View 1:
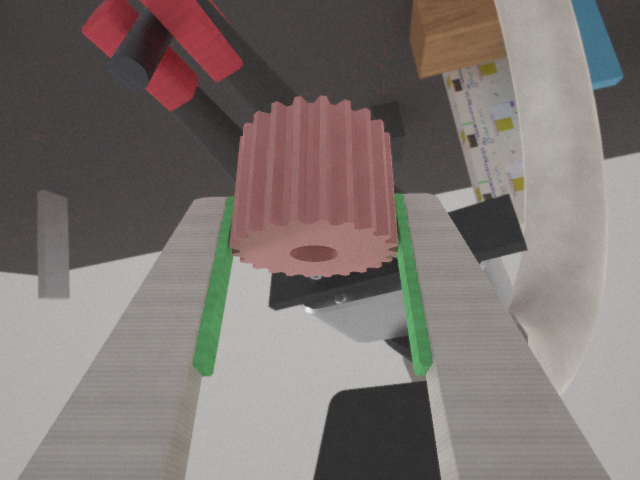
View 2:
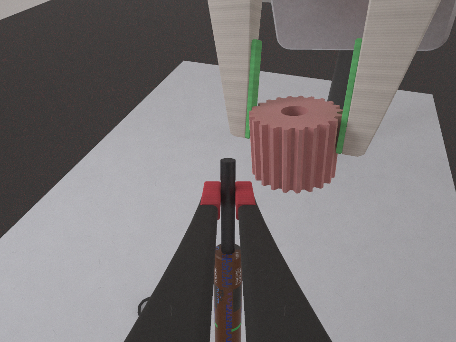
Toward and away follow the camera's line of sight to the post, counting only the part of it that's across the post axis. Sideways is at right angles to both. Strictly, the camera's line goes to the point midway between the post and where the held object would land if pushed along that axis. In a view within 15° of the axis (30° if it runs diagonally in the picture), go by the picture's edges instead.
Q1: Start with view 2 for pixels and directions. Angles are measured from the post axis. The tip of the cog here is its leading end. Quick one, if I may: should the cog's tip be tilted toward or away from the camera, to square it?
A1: Toward

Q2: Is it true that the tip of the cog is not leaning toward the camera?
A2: Yes

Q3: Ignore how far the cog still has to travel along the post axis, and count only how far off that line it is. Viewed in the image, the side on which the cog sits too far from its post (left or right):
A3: Right

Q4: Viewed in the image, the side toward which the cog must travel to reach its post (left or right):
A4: Left

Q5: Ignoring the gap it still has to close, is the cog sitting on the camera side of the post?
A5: Yes

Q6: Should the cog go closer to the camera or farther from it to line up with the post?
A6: Farther

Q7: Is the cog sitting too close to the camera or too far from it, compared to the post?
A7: Too close

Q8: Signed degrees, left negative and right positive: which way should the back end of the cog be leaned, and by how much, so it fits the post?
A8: +4°

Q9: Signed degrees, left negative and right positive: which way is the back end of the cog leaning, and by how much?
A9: -4°

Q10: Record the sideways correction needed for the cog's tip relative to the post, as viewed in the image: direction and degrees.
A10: Left, 4°
